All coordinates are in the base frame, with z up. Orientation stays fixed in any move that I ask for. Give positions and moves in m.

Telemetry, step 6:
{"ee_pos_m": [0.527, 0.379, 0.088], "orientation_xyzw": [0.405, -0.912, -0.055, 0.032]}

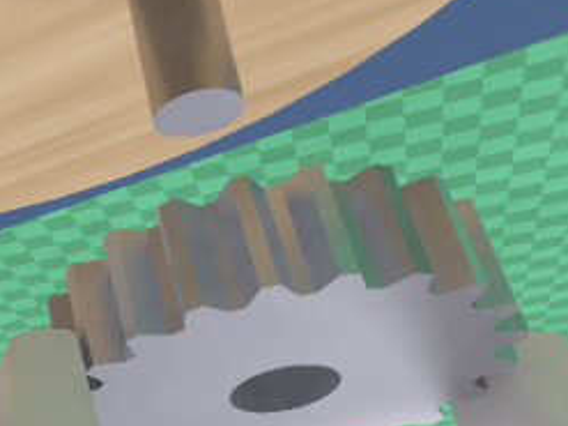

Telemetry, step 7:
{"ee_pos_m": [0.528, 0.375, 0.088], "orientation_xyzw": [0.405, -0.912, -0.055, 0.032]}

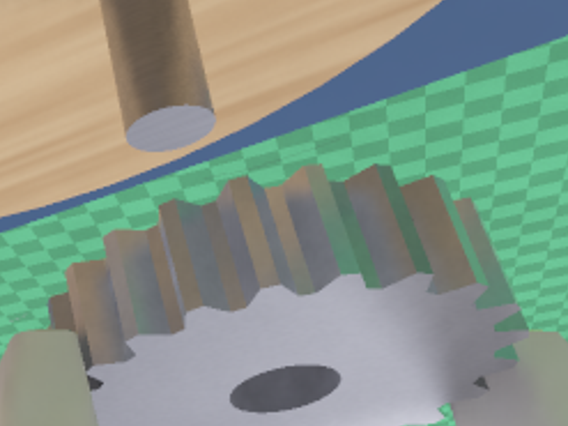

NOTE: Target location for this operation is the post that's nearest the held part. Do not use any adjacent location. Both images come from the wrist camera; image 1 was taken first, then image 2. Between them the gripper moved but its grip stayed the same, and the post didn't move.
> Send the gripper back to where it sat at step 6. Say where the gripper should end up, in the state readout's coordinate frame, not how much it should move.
[0.527, 0.379, 0.088]
